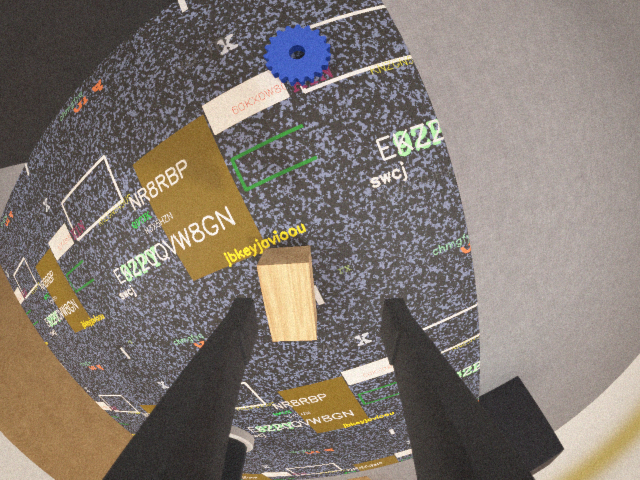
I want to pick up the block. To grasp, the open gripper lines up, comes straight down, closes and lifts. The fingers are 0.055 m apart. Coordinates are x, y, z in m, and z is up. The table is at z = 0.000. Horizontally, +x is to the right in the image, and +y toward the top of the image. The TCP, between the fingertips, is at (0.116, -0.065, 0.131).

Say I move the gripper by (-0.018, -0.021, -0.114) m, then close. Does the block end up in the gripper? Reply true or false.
false

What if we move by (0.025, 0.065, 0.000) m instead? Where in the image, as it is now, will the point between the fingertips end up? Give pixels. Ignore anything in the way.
(390, 160)

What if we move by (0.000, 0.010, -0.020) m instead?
(319, 274)

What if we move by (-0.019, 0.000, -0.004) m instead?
(276, 311)

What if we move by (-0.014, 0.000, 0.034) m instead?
(276, 376)

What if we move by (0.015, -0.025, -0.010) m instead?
(349, 341)

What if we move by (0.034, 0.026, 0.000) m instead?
(403, 262)

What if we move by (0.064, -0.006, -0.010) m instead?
(443, 309)

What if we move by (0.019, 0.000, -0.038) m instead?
(353, 275)
